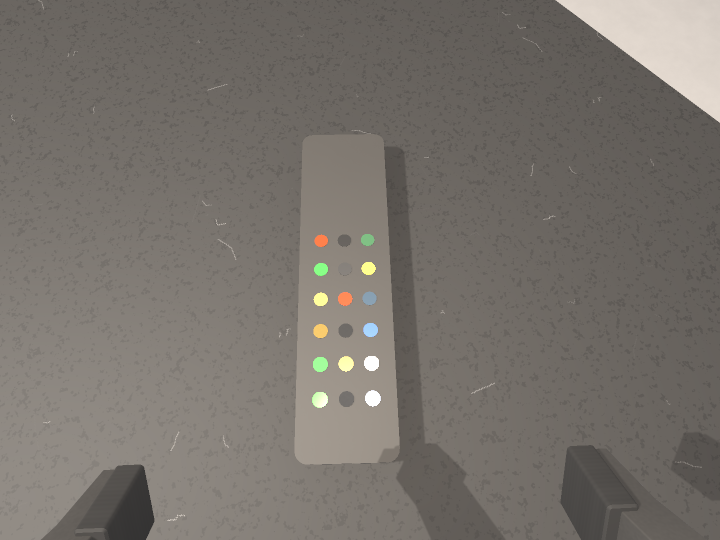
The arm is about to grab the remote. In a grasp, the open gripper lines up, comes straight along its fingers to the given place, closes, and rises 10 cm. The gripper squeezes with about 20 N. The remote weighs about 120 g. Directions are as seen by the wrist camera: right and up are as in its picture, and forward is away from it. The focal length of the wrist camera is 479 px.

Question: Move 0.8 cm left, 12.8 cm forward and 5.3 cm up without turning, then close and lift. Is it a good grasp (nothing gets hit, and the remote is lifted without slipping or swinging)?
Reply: Yes.
